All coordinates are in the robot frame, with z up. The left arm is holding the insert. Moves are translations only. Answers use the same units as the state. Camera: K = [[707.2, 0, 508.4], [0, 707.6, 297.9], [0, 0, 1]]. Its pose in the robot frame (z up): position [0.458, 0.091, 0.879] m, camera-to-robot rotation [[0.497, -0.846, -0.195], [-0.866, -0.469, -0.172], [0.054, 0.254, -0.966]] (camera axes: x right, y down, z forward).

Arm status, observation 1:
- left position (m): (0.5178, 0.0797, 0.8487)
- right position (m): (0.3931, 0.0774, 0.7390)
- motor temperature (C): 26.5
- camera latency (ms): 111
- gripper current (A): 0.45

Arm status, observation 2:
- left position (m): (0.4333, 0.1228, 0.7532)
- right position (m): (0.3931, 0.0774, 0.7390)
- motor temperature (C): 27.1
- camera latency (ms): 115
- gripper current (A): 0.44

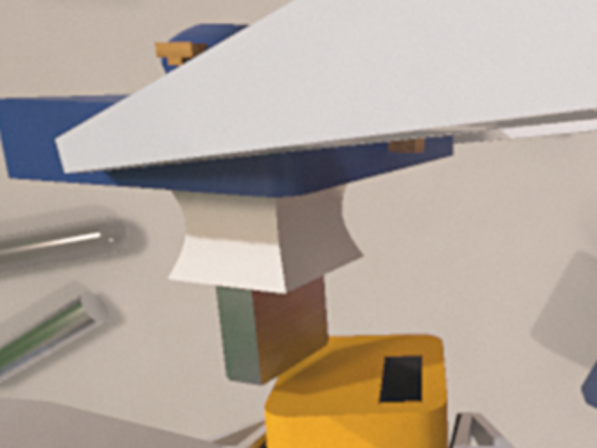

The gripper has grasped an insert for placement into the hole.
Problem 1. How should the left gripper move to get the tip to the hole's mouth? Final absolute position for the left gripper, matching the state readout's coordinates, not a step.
(0.4410, 0.1018, 0.7526)
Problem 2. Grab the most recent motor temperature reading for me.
27.1 C
